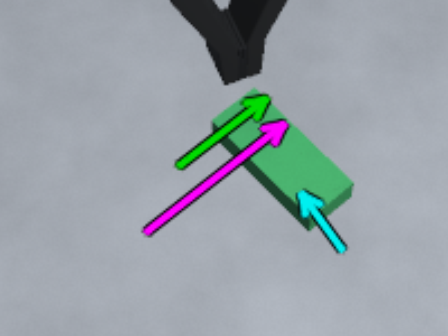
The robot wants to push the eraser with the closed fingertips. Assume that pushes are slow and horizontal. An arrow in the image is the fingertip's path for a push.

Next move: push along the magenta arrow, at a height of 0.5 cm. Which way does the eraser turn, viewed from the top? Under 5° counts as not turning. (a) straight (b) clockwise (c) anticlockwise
b

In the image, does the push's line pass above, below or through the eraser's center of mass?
Above it

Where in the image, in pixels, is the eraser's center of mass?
(281, 158)

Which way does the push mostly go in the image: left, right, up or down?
right

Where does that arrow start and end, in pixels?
From (147, 231) to (283, 124)
